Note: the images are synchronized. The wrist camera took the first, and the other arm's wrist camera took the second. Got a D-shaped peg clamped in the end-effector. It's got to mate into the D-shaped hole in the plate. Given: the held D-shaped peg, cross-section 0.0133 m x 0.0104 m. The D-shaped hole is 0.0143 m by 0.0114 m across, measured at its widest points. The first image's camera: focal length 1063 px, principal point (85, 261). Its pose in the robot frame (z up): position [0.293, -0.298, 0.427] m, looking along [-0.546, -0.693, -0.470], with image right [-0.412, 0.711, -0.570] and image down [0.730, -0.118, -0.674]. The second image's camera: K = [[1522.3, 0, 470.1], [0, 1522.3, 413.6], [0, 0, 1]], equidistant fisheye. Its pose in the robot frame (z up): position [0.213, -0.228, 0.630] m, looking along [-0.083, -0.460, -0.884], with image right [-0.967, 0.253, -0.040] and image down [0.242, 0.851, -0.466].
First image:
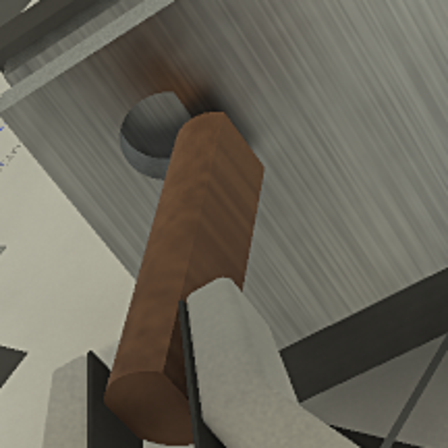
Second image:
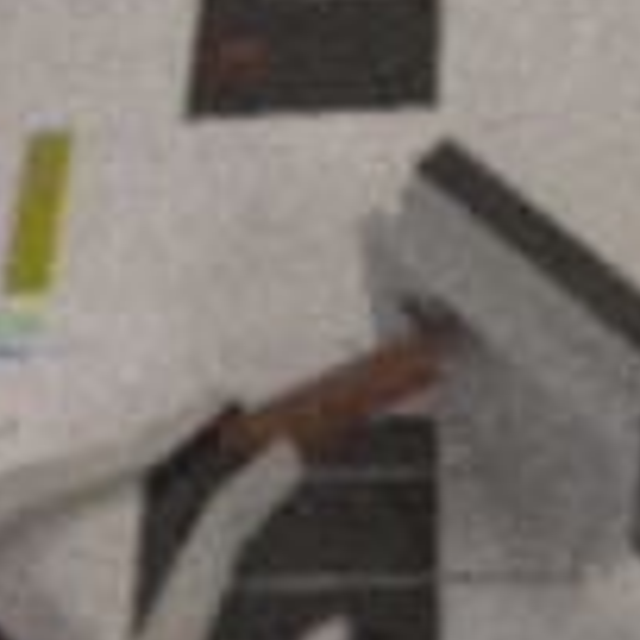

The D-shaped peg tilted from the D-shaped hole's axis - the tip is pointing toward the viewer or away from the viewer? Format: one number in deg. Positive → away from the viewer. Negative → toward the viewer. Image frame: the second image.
-8

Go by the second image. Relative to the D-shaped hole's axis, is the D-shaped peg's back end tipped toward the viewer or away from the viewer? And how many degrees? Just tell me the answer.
8° away

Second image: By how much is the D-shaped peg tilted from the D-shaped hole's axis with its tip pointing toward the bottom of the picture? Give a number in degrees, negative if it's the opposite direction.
+15

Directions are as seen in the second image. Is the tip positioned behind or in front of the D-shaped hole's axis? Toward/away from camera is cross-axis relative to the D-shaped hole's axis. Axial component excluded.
behind

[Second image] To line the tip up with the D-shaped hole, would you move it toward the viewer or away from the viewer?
toward

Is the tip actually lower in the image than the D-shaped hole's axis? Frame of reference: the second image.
yes

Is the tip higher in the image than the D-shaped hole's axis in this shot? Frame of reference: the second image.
no

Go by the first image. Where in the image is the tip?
(221, 150)

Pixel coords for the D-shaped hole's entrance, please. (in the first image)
(169, 137)

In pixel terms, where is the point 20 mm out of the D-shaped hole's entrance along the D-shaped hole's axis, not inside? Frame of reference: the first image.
(178, 212)

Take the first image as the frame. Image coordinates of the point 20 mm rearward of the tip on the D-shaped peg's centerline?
(199, 247)

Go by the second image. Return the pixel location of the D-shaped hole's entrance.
(420, 320)

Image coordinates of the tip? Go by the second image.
(430, 356)

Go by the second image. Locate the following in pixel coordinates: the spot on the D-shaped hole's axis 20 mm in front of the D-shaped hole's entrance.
(349, 380)

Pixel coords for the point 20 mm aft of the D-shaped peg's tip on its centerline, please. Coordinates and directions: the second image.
(344, 398)

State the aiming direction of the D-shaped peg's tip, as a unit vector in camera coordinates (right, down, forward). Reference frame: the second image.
[0.88, -0.44, 0.17]

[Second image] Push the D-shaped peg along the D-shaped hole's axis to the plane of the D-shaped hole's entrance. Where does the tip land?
(440, 347)

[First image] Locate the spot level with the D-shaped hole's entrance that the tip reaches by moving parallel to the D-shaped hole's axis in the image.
(219, 140)
